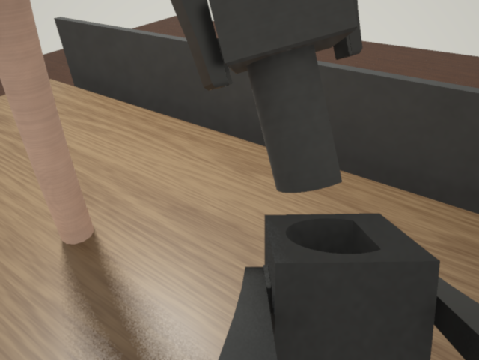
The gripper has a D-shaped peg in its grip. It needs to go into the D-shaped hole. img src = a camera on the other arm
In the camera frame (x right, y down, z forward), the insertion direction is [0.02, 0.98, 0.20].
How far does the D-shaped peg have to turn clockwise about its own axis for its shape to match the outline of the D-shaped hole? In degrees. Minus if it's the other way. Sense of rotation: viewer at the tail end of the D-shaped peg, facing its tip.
-3
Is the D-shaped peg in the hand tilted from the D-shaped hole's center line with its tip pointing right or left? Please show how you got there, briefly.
Tip at x=313, y=180
50 mm back along its center line: x=287, y=63
If it were straight, that would be at x=316, y=59
The difference has a component of 28.5 px left
At about 2.5 px/mm, that's 28.5 / 2.5 = 11.4 mm
Its tail end leans asin(11.4 / 50) = 13° that way, so its tip points right
Final answer: Right
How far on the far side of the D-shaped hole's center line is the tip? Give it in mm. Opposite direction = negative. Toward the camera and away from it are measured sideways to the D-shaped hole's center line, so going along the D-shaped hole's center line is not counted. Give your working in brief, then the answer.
Tip at x=313, y=180, D-shaped hole at x=336, y=233
Gap along the axis ≈ 10.3 mm
Pushed straight in, it lands at x=313, y=203
Its miss has a component of 28.9 px to the far side
Scale that way ≈ 0.76 px/mm
Offset = 28.9 / 0.76 = 38.0 mm
Final answer: 38.0
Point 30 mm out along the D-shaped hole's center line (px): x=339, y=144
